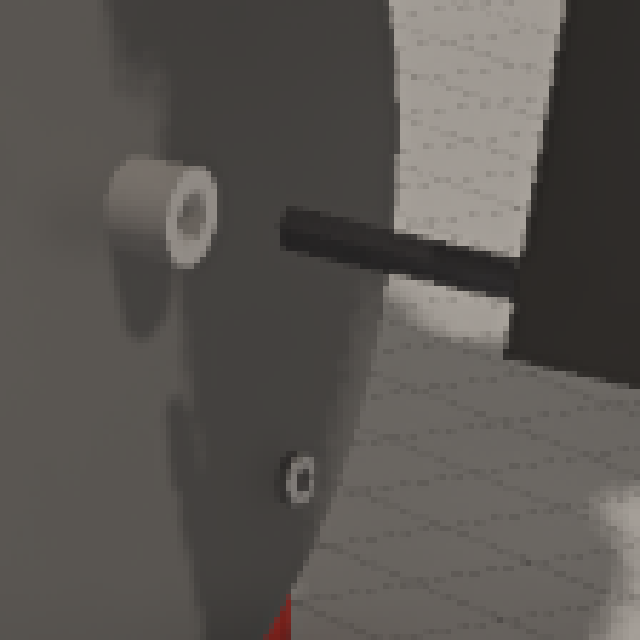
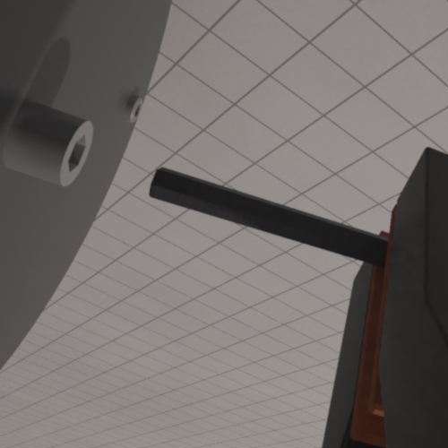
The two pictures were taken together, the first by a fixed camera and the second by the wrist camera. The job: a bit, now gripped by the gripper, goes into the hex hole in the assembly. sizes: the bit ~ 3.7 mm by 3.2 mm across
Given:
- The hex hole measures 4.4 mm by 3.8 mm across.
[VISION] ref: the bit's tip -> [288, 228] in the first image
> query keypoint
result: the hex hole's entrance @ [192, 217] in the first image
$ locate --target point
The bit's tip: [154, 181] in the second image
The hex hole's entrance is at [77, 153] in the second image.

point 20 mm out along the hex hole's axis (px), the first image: [421, 259]
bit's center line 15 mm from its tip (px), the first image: [461, 267]
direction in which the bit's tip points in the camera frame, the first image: [-0.87, -0.27, 0.42]
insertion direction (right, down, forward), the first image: [-0.87, -0.23, 0.44]
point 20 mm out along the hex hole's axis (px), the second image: [260, 216]
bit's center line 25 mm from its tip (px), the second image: [371, 248]
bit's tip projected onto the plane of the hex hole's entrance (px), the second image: [75, 154]
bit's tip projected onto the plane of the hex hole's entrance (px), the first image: [195, 211]

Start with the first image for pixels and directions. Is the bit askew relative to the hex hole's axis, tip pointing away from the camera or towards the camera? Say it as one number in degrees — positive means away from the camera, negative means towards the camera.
-0.6

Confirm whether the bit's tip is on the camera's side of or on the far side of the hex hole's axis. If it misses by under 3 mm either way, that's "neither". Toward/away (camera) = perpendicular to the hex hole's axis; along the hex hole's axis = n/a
neither

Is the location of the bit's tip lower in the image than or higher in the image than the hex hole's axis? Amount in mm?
higher, 0.5 mm

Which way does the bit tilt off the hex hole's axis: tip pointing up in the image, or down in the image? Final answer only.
up

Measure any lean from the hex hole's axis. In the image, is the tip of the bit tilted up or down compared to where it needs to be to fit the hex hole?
up

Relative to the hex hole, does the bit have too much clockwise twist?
Yes.

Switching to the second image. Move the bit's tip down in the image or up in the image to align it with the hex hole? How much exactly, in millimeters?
up, 0.1 mm
